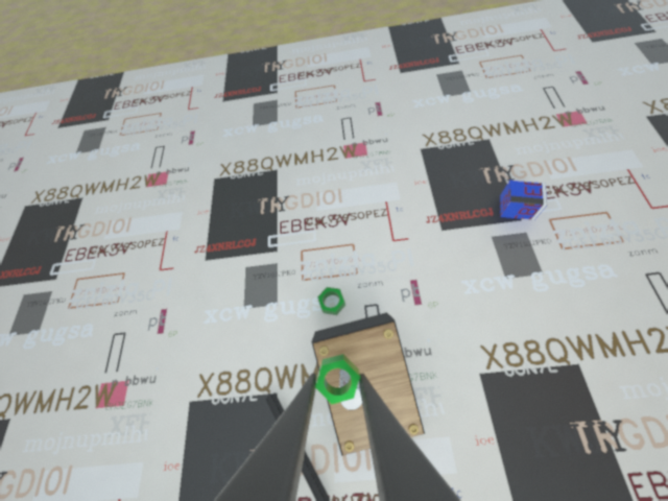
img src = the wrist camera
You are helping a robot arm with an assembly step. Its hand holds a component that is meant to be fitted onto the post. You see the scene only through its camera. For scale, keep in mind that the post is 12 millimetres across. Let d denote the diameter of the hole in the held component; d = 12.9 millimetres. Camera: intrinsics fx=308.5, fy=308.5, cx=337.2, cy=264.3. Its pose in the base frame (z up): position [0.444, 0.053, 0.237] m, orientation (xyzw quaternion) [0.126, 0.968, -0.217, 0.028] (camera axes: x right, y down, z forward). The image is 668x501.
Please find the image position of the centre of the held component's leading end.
(337, 374)
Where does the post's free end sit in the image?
(351, 398)
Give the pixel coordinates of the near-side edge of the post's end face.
(350, 387)
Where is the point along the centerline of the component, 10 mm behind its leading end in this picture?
(337, 382)
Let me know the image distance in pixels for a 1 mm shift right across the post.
2.0
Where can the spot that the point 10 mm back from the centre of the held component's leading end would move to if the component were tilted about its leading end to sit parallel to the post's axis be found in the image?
(337, 382)
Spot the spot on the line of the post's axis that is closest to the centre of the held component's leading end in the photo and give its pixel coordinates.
(351, 398)
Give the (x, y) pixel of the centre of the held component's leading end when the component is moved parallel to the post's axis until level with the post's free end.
(337, 374)
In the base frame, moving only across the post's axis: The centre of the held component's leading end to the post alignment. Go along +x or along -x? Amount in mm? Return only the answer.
-x, 4 mm
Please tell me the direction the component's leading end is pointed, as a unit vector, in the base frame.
[0.00, -0.43, -0.90]
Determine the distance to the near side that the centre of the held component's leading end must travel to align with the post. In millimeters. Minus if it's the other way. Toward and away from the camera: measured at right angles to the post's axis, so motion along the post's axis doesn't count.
-13
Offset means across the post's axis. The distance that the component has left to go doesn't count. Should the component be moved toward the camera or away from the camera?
away from the camera
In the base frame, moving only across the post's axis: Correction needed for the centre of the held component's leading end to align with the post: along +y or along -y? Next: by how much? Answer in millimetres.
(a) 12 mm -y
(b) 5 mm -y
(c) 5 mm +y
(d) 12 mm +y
d
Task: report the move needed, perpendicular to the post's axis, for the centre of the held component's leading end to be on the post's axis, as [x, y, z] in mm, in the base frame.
[-3.6, 12.5, -5.9]
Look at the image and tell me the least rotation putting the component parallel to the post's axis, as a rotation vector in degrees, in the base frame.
[0, 0, 0]
